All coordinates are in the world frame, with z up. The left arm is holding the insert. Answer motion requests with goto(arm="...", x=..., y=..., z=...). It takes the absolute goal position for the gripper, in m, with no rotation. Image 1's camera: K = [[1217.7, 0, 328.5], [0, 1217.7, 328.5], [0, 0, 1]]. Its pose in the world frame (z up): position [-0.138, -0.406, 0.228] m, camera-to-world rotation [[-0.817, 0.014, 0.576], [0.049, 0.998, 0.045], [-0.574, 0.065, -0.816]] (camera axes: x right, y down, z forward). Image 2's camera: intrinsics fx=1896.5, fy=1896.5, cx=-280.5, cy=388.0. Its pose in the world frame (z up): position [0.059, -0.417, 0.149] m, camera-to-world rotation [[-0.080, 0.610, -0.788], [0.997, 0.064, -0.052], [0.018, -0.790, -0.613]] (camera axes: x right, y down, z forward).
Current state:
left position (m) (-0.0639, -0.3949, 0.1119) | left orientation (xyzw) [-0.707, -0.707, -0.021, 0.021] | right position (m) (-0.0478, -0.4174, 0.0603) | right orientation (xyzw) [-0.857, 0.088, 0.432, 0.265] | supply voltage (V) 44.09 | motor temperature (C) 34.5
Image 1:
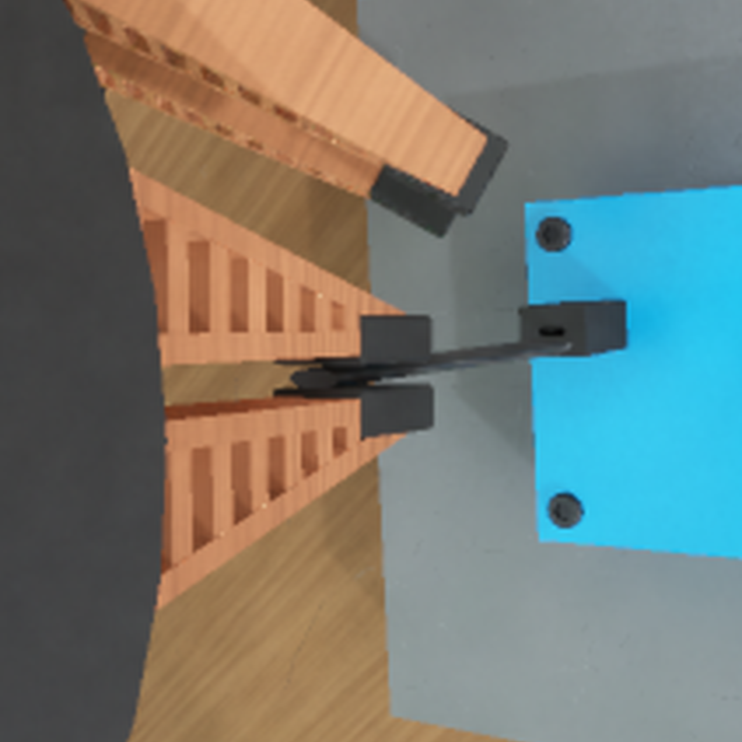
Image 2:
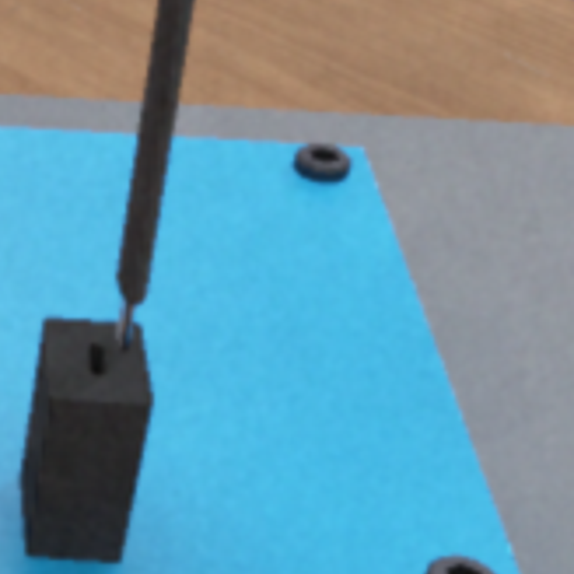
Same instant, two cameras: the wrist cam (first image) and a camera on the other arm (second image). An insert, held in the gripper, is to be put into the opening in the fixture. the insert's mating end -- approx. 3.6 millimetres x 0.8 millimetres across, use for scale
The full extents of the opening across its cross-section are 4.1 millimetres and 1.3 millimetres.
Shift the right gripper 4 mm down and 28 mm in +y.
goto(arm="right", x=-0.0478, y=-0.3894, z=0.0563)

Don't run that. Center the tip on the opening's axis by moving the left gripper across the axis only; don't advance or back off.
goto(arm="left", x=-0.0622, y=-0.3969, z=0.1119)

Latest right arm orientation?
[-0.857, 0.088, 0.432, 0.265]
